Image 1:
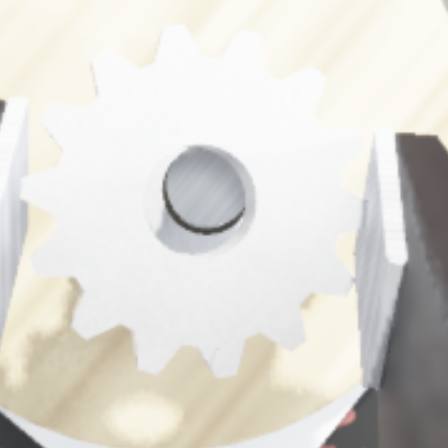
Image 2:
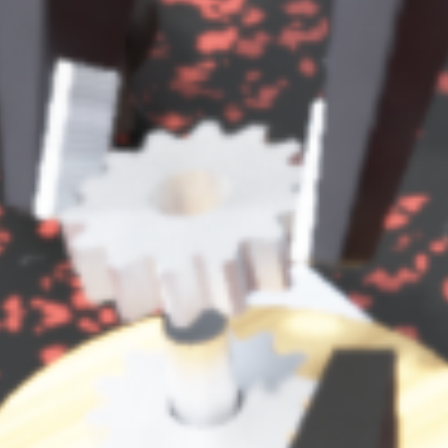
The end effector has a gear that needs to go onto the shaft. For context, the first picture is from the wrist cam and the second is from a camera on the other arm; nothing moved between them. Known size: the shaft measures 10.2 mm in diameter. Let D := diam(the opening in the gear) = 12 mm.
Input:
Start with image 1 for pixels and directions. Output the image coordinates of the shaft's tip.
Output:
(208,184)

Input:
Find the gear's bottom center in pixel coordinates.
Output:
(192,201)

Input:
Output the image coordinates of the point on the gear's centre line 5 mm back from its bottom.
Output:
(196,201)

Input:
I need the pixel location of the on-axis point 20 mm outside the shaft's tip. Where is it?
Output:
(210,177)

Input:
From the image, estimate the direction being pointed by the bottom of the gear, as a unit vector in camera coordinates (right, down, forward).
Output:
[-0.13, 0.01, 0.99]

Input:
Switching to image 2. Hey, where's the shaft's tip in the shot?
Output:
(193,323)

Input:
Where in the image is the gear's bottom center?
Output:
(201,247)

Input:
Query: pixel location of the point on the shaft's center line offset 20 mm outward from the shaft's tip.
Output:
(178,220)

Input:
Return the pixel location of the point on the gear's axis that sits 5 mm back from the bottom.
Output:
(195,219)

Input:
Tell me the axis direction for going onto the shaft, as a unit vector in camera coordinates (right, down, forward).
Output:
[-0.01, 0.75, 0.66]

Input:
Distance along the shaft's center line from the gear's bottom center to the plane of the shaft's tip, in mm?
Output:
13 mm

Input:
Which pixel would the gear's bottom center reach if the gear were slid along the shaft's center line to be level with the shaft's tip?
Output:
(211,314)

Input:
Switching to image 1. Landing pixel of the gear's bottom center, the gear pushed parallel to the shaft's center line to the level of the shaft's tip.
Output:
(192,204)

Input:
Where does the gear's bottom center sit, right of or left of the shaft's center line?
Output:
left

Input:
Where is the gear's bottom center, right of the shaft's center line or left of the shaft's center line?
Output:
left

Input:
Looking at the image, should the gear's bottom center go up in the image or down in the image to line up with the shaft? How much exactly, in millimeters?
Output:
2 mm up

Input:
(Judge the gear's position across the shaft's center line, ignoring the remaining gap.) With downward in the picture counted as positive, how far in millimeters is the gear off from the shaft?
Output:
+2 mm

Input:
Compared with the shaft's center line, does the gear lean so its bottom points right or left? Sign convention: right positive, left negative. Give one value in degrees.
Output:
-5.1

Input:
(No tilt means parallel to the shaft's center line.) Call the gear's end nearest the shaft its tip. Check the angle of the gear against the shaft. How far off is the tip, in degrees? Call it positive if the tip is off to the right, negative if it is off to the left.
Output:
-5.1°
